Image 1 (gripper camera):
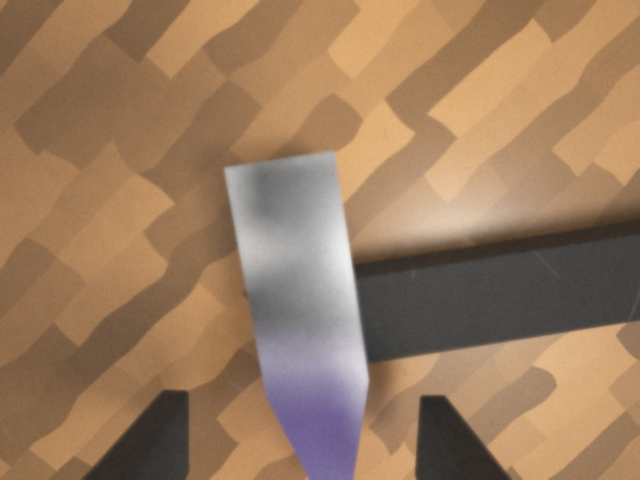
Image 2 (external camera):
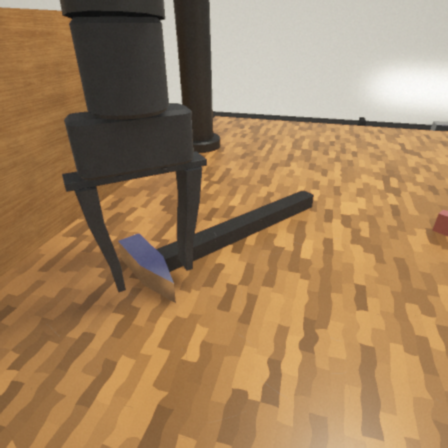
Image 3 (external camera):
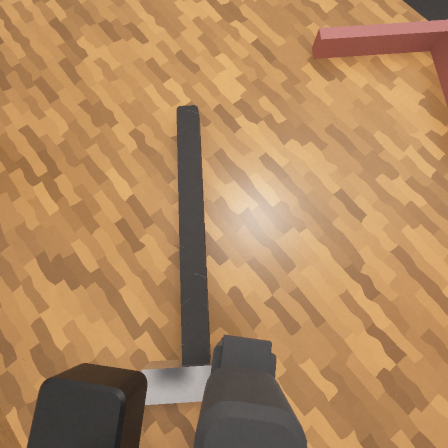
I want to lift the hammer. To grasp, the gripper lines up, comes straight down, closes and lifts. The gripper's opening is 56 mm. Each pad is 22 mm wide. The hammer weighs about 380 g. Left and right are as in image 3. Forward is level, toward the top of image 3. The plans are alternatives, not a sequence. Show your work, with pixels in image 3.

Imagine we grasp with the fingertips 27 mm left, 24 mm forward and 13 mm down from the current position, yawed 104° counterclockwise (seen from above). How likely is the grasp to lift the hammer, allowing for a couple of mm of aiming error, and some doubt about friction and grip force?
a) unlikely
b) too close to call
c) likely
Open fingertips: [163, 353] and [230, 344]
Their height above the table: 7 mm
Way in: a finger hits the hammer at [158, 374].
Answer: a

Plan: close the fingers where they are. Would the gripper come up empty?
Open fingertips: [224, 429] and [233, 348]
Their height above the table: 20 mm
Way in: clear.
The fingers overlap it by 4 mm from their tips.
Width at the pads: 21 mm
Once gripped, the pads press on it about 15° from head-on.
Weight: about 380 g
Center of mass: [193, 353], 34 mm horizontally from the middle of where it's gripped
The pads can hold that.
Answer: No.
